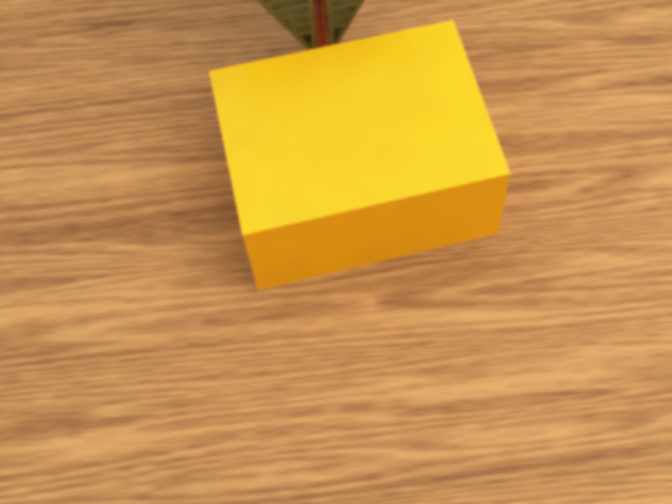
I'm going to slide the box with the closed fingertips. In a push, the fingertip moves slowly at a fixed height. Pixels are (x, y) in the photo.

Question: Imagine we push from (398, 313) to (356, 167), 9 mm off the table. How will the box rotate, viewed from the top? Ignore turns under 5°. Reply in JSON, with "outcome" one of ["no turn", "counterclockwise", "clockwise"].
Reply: {"outcome": "no turn"}
